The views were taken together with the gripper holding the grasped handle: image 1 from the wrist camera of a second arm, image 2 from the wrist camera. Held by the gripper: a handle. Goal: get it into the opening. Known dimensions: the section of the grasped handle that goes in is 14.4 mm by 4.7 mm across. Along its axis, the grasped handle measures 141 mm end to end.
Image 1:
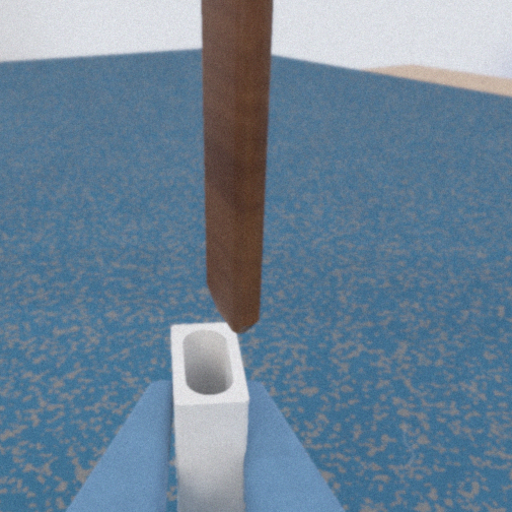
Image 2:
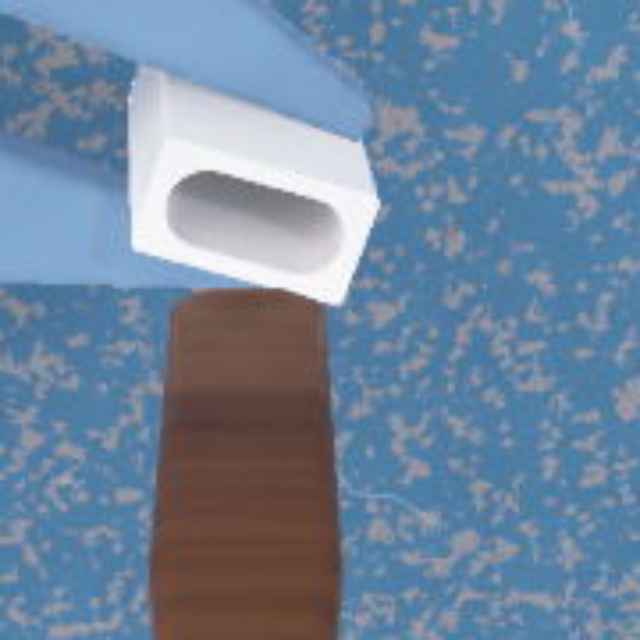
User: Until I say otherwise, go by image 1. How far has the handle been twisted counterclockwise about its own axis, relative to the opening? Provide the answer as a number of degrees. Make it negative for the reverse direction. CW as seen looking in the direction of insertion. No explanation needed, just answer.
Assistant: 18
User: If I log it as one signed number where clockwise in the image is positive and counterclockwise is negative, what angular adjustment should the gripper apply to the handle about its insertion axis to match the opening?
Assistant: 18°
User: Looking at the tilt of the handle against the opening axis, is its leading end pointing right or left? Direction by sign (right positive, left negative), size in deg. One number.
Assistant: 1
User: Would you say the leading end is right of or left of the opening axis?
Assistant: Right
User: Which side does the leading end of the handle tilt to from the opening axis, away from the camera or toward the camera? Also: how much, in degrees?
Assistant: Away, 4°
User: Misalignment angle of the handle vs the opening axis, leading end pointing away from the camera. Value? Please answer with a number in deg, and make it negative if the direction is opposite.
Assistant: 4
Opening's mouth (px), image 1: (207, 360)
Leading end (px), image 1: (231, 317)
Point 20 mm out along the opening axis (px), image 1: (207, 261)
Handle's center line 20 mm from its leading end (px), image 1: (233, 214)
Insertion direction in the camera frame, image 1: [0.00, 0.86, 0.52]
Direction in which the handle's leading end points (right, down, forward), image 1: [0.01, 0.81, 0.58]
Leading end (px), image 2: (248, 301)
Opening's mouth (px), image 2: (255, 223)
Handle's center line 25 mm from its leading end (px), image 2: (247, 421)
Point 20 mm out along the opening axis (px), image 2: (269, 316)
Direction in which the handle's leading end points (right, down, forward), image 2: [0.00, -0.50, 0.87]
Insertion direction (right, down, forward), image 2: [-0.06, -0.53, 0.84]
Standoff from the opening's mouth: 8.7 mm
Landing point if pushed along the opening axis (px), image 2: (242, 261)
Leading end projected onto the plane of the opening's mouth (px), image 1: (230, 358)
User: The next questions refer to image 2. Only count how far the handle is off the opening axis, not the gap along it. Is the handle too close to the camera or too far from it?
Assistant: Too far
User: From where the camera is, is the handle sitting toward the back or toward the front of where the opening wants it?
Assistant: back
